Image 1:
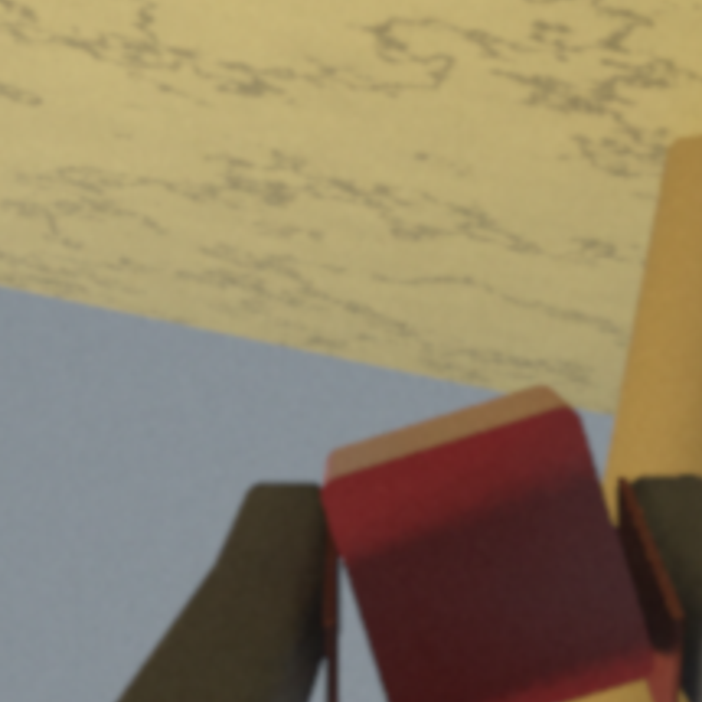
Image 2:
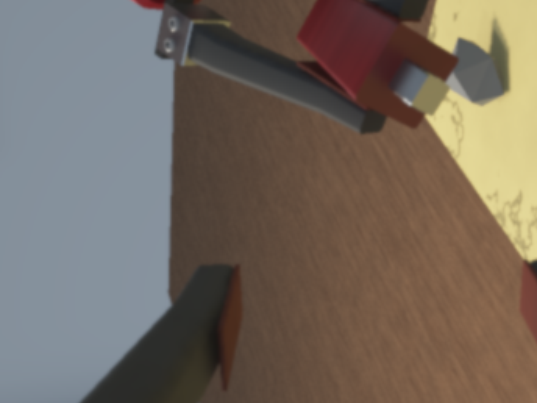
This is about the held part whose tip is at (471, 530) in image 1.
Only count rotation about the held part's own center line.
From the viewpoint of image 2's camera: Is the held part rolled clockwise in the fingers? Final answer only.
yes

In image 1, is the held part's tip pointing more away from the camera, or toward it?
away

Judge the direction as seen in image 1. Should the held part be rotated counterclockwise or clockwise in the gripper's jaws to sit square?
clockwise
